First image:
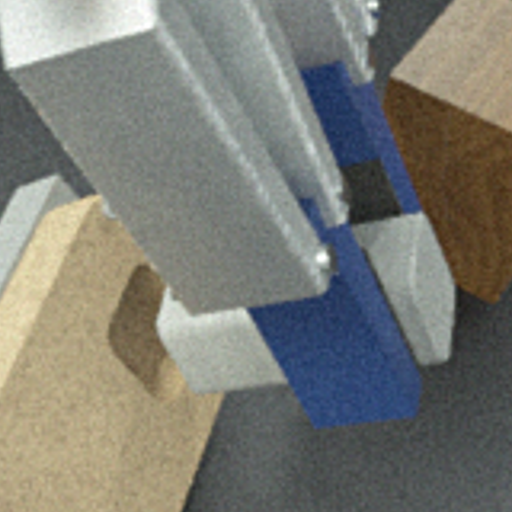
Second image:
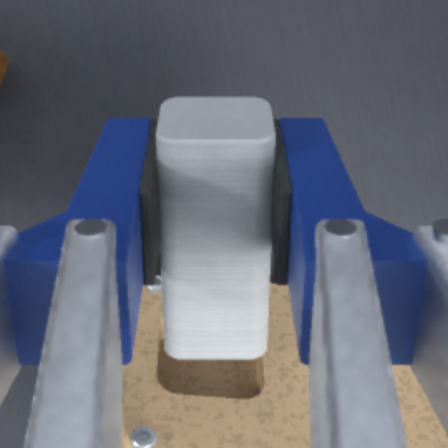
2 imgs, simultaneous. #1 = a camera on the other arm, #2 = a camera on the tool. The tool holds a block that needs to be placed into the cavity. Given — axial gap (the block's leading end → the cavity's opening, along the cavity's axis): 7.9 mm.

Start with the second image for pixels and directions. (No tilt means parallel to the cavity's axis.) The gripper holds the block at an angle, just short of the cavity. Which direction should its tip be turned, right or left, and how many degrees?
Left, 9 degrees
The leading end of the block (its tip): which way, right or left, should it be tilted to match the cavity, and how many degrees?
Left, 9°
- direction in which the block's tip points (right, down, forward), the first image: [-0.85, 0.15, 0.51]
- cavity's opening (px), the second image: (210, 352)
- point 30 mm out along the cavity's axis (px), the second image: (230, 252)
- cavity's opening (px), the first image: (155, 334)
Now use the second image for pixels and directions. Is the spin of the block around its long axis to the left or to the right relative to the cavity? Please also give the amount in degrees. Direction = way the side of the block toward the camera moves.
1 degree left
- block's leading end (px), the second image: (215, 328)
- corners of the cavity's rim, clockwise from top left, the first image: (139, 253), (204, 328), (170, 415), (101, 341)
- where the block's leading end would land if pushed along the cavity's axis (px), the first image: (155, 334)
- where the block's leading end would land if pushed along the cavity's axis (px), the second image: (210, 352)
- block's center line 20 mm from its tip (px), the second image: (215, 247)
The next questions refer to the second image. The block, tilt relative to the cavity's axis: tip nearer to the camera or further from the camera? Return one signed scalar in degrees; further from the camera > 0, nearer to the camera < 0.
-10
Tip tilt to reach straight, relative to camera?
10° away from the camera.
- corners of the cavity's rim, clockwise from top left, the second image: (161, 308), (260, 317), (265, 400), (155, 392)
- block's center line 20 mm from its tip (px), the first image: (284, 311)
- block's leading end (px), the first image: (186, 327)
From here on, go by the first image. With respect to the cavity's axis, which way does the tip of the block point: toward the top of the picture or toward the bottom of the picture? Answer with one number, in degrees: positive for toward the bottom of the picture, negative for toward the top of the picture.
-3
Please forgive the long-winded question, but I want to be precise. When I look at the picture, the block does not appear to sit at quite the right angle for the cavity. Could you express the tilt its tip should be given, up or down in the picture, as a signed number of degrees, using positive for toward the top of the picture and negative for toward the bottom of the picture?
-3°
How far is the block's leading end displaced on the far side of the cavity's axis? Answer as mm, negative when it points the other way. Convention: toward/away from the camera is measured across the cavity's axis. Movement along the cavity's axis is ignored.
0.0
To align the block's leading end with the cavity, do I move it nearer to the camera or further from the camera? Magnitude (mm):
0.0 mm
